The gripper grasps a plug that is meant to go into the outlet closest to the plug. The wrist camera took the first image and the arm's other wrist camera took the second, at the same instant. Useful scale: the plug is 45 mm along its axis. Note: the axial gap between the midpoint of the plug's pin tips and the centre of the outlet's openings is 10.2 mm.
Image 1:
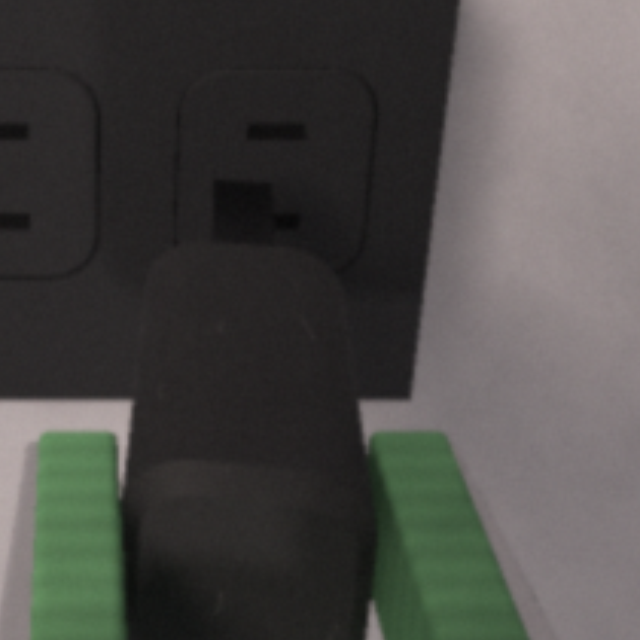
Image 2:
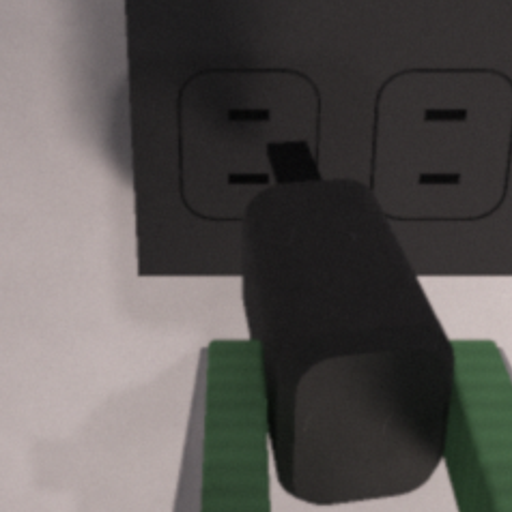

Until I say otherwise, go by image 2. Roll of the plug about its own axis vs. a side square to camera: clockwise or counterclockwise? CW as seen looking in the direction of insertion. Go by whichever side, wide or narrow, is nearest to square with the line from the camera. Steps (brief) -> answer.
Across its tip, its midline runs from [265, 180] to [304, 177]
Square to the camera, that would run from [266, 185] to [303, 172]
So it's rolled about 17° clockwise
Answer: clockwise
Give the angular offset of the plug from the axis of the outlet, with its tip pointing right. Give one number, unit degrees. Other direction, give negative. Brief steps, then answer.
Tip at [284, 179]
30 mm back along its center line: [332, 321]
If it were straight, that would be at [299, 323]
The difference has a component of 33.0 px right
At about 8.21 px/mm, that's 33.0 / 8.21 = 4.0 mm
Its back end leans asin(4.0 / 30) = 8° that way, so its tip points left
Answer: -8
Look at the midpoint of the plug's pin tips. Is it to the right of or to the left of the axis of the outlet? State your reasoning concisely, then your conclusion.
Tip at [284, 179], outlet at [248, 147]
Gap along the axis ≈ 10.2 mm
Pushed straight in, it lands at [281, 144]
Its miss has a component of 32.8 px right
Scale that way ≈ 5.8 px/mm
Offset = 32.8 / 5.8 = 5.7 mm
Answer: right
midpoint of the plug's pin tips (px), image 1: [239, 233]
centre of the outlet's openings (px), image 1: [273, 177]
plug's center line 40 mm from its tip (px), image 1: [242, 547]
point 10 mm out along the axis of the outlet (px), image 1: [288, 227]
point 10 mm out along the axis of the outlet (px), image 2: [249, 181]
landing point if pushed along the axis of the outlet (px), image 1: [227, 181]
